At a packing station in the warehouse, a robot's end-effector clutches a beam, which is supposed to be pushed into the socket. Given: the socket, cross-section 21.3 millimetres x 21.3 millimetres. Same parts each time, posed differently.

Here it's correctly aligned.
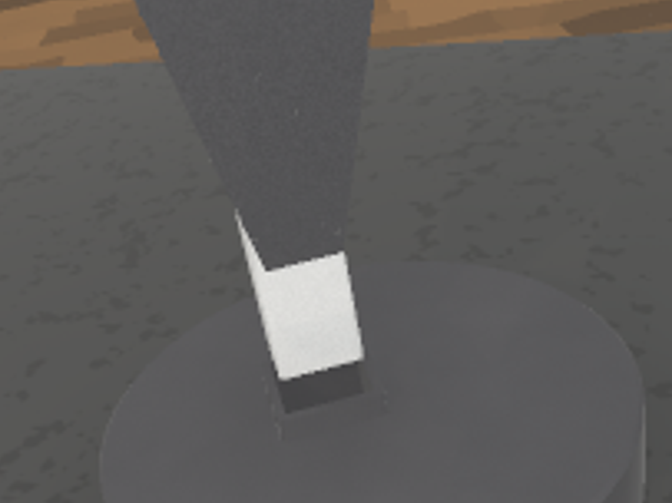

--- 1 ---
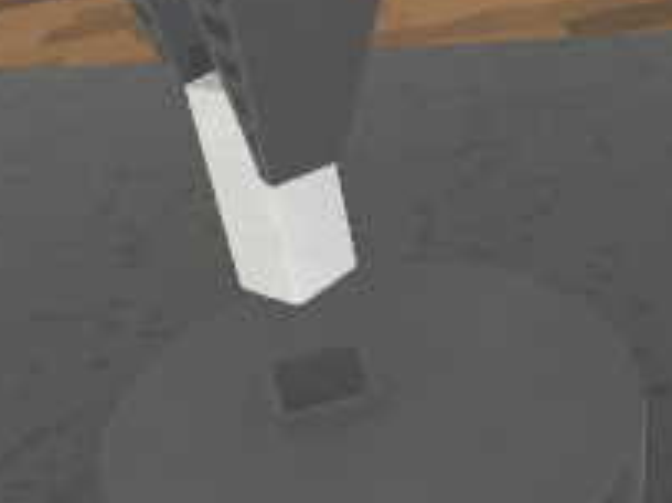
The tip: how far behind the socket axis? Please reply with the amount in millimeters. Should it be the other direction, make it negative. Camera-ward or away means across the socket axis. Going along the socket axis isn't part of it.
4.7
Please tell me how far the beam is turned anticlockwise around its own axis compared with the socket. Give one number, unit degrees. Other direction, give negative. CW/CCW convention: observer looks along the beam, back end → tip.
35
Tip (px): [298, 275]

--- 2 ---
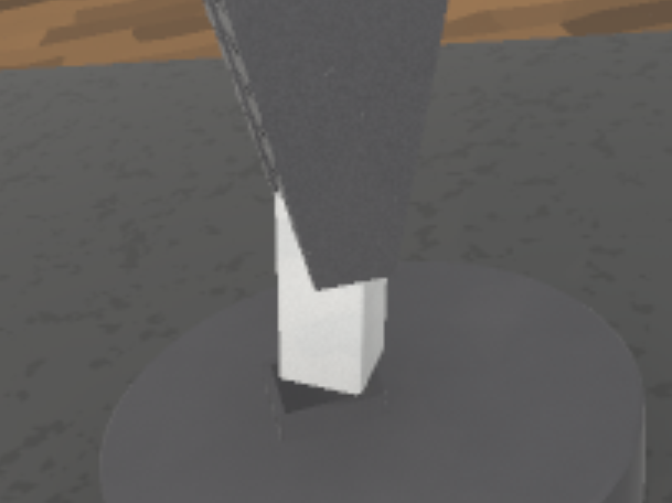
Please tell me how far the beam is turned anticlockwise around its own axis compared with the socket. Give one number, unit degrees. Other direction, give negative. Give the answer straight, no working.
-31
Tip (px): [332, 361]

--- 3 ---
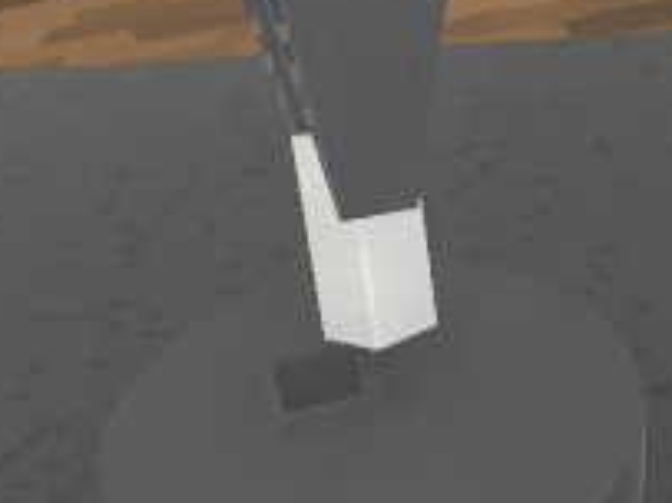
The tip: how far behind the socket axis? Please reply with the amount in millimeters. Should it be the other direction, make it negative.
3.4
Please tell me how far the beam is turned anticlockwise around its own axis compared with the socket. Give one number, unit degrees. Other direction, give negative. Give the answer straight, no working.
31
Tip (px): [380, 330]

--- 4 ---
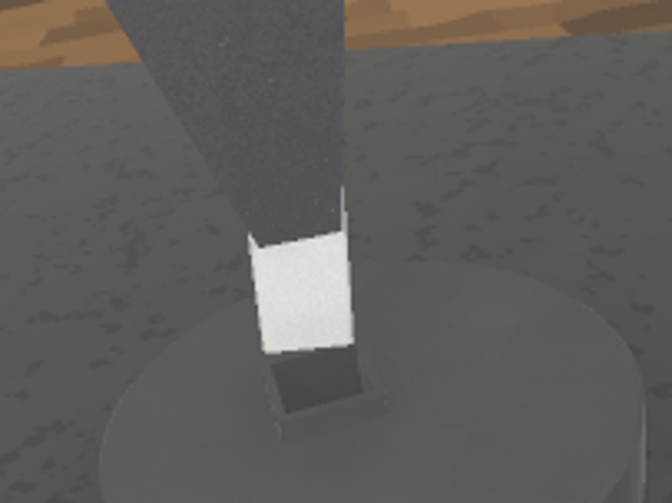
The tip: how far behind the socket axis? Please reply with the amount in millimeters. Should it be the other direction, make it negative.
-4.2
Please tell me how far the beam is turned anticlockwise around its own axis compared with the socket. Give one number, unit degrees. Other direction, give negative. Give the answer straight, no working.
-8
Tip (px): [306, 321]

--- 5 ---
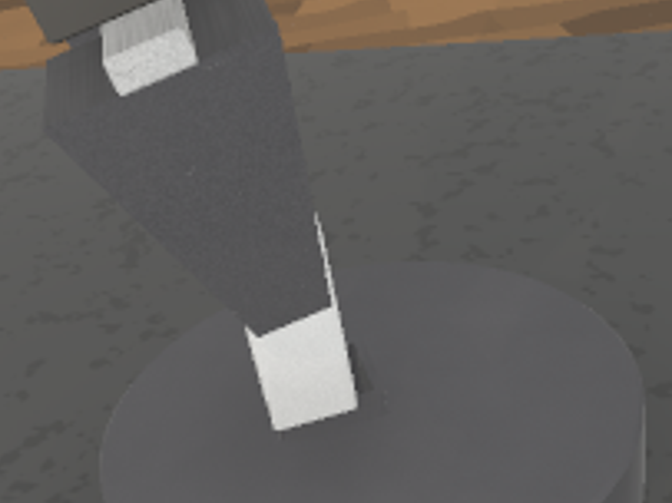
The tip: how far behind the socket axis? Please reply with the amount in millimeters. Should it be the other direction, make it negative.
-6.5
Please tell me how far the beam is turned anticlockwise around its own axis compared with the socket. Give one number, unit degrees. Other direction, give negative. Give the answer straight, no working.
0
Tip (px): [308, 394]

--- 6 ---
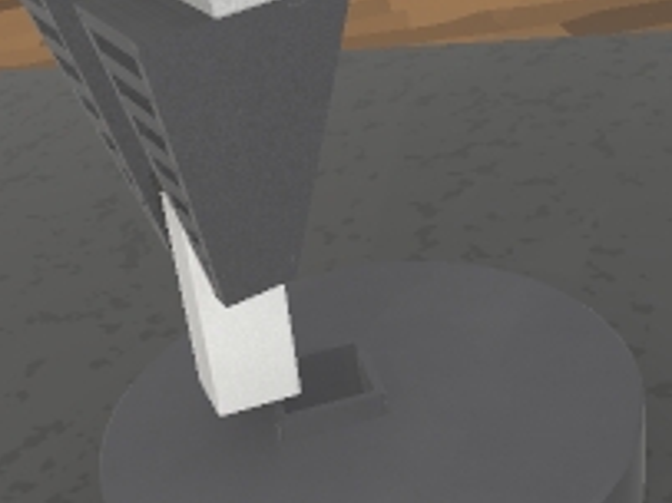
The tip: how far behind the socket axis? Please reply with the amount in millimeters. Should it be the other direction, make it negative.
-0.4
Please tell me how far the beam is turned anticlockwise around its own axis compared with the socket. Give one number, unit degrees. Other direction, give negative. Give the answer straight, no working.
8
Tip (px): [249, 385]

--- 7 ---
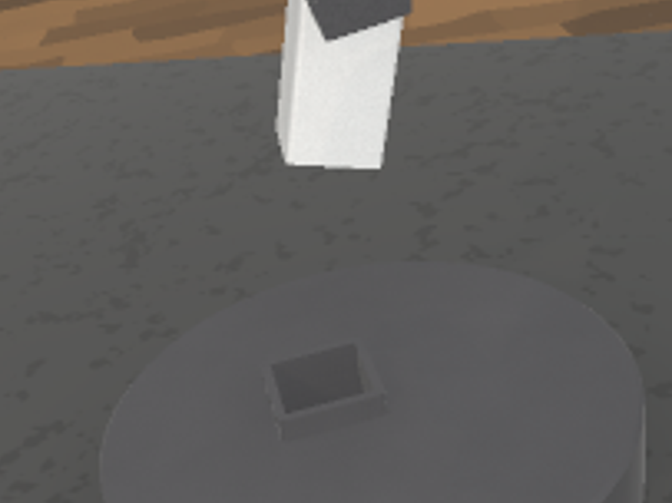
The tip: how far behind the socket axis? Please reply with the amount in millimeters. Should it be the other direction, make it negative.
1.3
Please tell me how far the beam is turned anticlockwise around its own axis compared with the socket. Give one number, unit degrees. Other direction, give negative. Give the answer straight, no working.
-4
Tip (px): [327, 147]
